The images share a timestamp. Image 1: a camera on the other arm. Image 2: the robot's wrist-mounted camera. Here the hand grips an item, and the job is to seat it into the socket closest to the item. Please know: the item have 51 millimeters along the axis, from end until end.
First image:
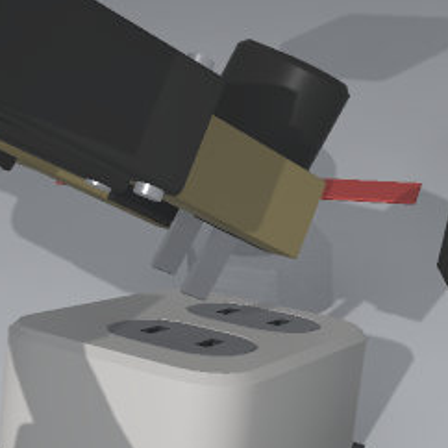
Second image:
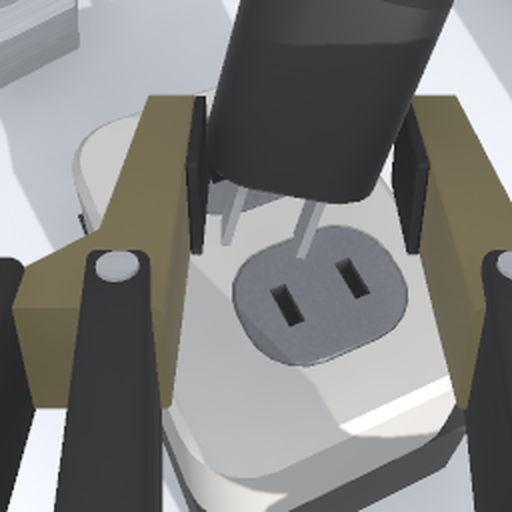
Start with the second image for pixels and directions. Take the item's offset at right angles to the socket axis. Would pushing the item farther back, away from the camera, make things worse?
Yes

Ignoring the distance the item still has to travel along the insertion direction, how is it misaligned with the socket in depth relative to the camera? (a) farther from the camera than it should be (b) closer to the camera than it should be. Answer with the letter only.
a

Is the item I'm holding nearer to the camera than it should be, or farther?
It's farther than it should be.

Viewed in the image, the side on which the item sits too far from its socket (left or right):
Left

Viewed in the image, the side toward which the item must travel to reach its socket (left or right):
Right

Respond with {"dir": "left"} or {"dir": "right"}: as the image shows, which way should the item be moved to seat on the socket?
{"dir": "right"}

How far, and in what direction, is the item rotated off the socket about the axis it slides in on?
25 degrees clockwise

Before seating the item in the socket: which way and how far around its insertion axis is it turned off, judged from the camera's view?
clockwise 25°

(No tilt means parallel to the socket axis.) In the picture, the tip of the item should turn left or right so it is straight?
right

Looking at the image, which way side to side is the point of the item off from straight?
Left

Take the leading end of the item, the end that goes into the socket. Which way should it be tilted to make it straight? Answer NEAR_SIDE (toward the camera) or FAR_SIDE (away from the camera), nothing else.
FAR_SIDE

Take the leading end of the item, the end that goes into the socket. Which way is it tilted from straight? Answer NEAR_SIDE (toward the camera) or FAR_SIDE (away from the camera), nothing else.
NEAR_SIDE
